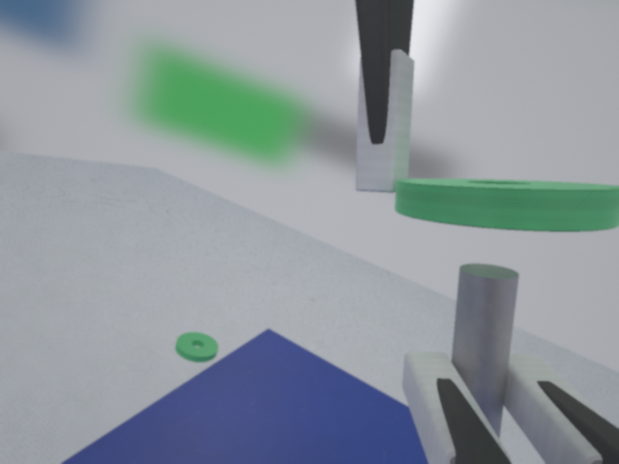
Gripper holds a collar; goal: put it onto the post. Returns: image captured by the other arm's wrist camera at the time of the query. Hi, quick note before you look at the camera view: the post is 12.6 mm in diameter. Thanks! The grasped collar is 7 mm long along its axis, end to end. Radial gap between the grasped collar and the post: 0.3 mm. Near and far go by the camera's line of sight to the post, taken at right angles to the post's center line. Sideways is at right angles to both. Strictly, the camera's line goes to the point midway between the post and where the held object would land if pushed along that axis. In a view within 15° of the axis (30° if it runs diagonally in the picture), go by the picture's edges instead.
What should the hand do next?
It's lined up and straight, so slide it straight on.
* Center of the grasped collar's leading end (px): [494, 214]
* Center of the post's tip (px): [488, 270]
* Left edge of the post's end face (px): [459, 267]
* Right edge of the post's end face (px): [519, 274]
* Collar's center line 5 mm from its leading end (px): [496, 192]
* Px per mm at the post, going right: 4.7
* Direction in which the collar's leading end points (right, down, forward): [-0.01, 0.98, 0.18]
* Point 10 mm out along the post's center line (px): [492, 228]
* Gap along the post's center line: 13 mm
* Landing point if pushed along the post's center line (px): [488, 270]
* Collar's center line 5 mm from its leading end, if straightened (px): [496, 192]
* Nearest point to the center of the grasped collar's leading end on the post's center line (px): [494, 214]
